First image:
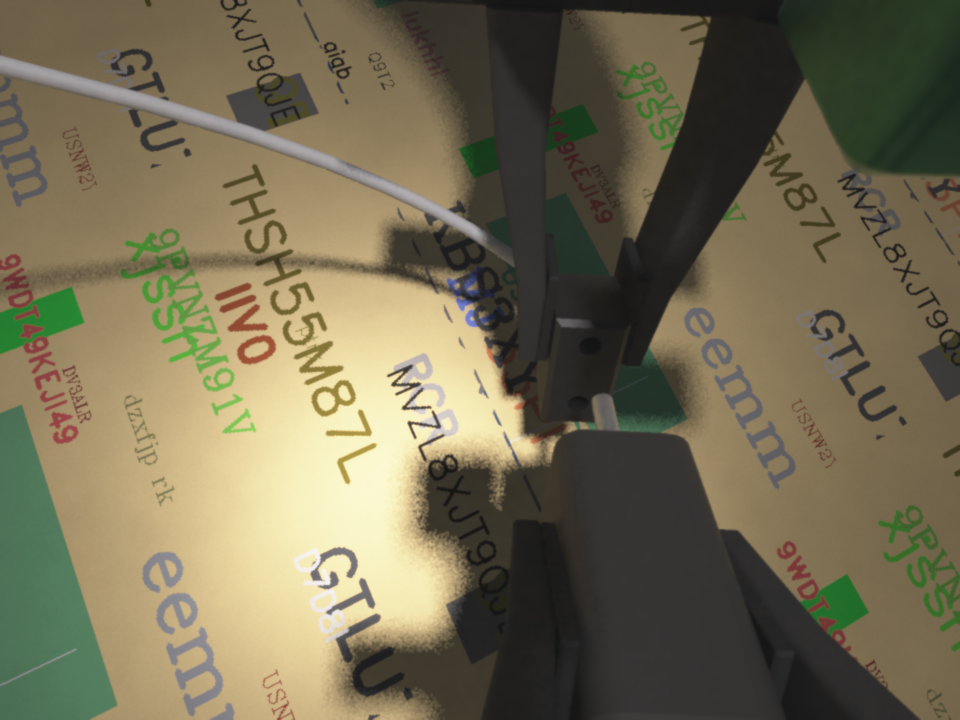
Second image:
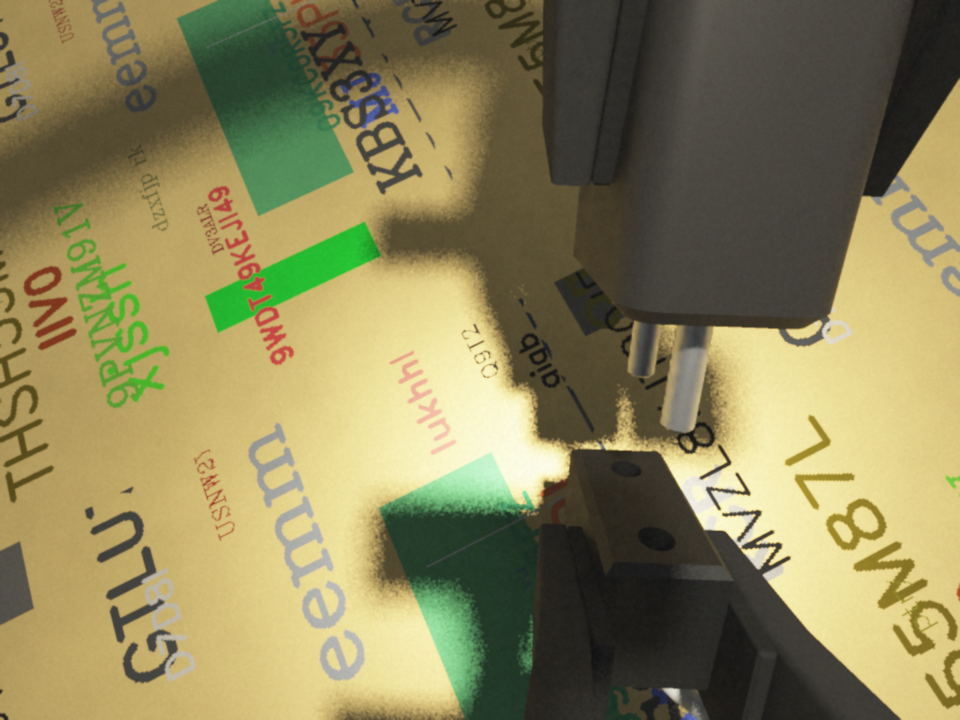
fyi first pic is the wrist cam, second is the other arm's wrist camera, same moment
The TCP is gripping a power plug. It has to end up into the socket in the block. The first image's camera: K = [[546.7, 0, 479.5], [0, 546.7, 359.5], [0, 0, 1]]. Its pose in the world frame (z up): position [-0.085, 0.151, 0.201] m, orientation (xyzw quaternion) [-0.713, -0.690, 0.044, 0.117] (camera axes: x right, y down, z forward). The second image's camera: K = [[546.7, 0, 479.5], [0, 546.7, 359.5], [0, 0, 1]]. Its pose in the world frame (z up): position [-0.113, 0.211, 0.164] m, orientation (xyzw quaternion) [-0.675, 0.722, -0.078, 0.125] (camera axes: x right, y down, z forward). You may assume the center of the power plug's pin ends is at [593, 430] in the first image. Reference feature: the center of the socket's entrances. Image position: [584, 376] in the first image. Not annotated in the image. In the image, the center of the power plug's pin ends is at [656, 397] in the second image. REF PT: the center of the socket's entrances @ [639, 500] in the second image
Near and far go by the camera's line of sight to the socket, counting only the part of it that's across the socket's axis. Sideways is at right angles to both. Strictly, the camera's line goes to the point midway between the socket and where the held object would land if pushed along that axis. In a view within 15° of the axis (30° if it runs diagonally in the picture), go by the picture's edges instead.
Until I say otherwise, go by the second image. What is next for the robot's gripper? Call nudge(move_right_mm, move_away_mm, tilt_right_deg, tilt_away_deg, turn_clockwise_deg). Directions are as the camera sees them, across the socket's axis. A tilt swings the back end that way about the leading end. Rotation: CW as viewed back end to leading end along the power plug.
nudge(0.0, 0.0, 0, 0, 0)
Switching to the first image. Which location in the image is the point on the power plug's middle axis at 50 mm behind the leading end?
[637, 671]
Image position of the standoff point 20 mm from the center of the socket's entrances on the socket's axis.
[594, 436]
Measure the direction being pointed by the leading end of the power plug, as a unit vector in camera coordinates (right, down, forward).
[0.03, -0.64, 0.77]
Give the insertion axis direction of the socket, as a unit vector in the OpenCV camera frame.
[0.03, -0.64, 0.77]
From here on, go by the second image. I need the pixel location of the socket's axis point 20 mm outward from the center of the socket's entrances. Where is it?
[658, 387]
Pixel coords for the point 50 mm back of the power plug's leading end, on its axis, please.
[718, 14]
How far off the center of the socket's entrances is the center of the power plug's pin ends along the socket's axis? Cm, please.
1.83 cm
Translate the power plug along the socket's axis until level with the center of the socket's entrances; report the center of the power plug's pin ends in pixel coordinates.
[639, 500]
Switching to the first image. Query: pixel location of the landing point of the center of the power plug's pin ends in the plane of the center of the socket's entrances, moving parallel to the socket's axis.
[584, 376]
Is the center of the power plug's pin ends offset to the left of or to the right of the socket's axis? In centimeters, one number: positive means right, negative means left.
0.00
